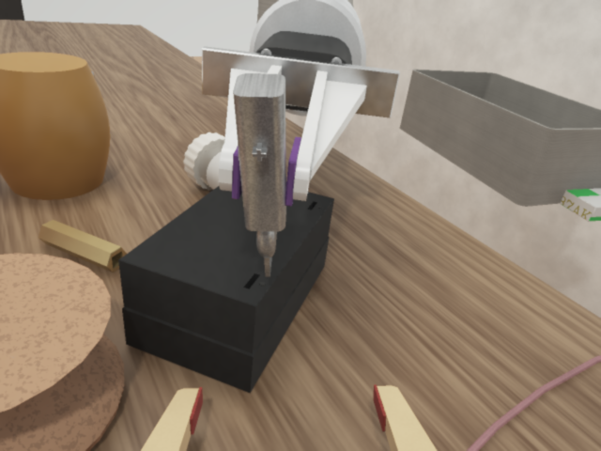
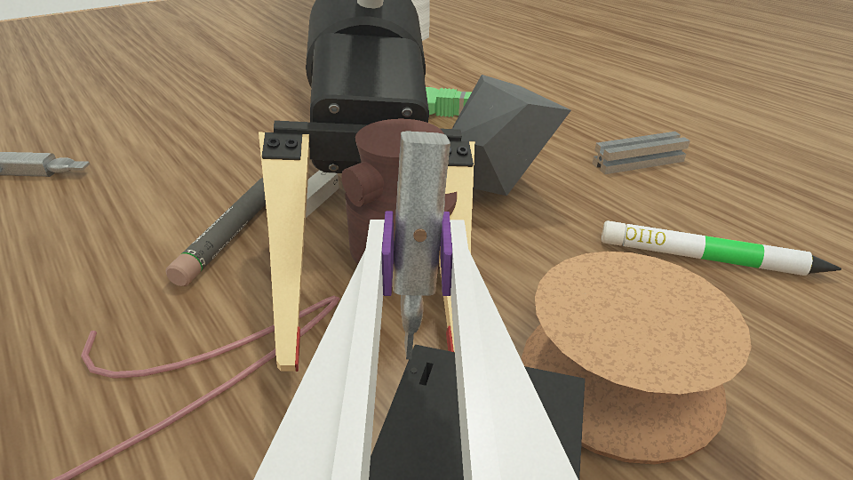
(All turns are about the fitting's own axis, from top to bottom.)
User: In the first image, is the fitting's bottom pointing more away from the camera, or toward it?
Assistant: away
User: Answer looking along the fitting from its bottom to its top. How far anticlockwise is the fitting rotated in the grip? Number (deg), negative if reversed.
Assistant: -4.7
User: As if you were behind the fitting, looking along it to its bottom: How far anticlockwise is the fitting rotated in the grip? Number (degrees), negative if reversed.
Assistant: 4.7
